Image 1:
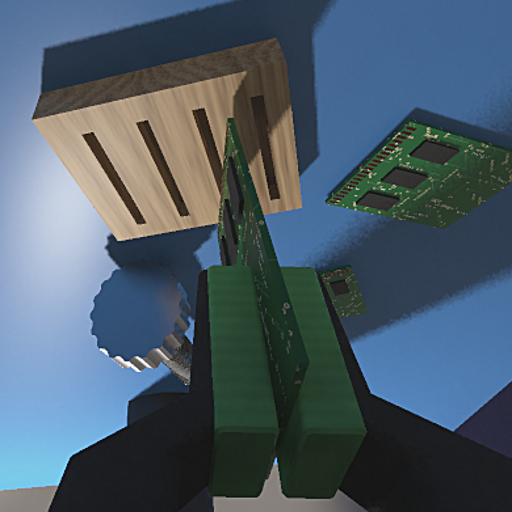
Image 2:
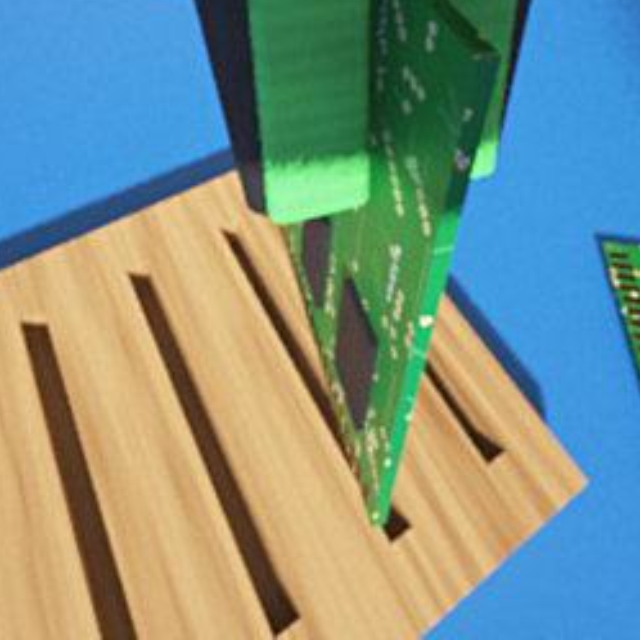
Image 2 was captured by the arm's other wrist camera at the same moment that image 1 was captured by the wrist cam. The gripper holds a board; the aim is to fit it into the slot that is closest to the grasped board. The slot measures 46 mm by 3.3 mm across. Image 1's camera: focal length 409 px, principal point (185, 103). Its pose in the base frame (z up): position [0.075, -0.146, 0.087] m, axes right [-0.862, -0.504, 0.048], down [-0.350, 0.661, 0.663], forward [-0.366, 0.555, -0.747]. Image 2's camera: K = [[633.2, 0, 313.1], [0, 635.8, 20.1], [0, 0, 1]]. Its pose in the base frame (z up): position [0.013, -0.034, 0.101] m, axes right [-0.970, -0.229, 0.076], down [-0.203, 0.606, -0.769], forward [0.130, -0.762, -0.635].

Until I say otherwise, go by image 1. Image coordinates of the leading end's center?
(224, 182)
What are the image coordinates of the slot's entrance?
(215, 164)
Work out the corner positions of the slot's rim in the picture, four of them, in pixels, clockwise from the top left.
(191, 110), (204, 107), (234, 206), (224, 208)
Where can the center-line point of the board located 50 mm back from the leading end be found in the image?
(268, 377)
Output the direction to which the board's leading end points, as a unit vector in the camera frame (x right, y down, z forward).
[-0.08, -0.54, 0.84]
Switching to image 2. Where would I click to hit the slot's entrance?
(300, 353)
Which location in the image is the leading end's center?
(316, 331)
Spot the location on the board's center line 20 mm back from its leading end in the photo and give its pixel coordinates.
(327, 225)
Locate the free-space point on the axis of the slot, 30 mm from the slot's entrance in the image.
(317, 231)
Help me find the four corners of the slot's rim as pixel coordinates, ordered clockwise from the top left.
(218, 227), (237, 218), (413, 526), (390, 545)
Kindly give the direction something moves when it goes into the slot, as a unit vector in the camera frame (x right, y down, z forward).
[-0.08, 0.77, 0.63]
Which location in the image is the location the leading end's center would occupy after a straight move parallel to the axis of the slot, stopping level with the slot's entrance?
(313, 352)
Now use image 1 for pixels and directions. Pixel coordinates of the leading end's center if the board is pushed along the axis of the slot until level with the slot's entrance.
(221, 165)
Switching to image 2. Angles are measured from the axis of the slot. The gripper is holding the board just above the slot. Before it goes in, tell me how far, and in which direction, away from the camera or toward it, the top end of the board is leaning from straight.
9 degrees, away from the camera
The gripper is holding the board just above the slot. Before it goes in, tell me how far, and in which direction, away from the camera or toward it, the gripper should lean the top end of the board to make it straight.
9 degrees, toward the camera
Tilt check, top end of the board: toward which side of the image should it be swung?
Right
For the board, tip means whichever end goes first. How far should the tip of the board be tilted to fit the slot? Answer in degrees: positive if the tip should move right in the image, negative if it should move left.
-2°
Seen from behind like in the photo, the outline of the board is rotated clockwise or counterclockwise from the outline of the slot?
clockwise
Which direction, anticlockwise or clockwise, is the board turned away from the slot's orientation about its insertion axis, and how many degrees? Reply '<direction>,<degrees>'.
clockwise,16
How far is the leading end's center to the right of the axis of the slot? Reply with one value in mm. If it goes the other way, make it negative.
1.7
